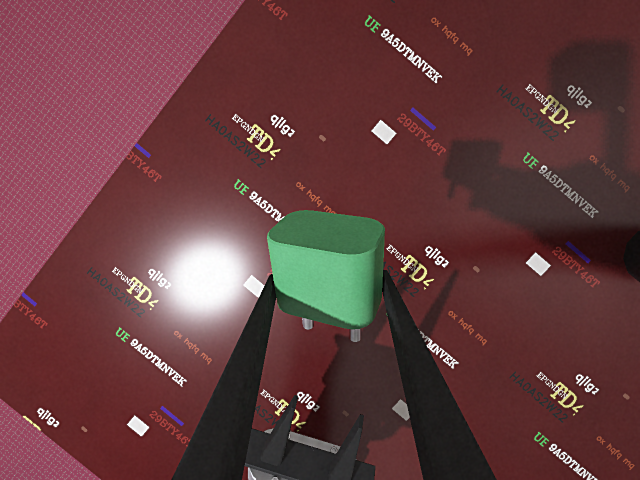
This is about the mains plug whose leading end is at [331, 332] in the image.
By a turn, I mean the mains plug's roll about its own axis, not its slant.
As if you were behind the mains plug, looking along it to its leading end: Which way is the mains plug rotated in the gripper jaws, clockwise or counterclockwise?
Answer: Clockwise

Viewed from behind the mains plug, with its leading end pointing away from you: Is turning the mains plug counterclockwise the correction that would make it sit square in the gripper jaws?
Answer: Yes
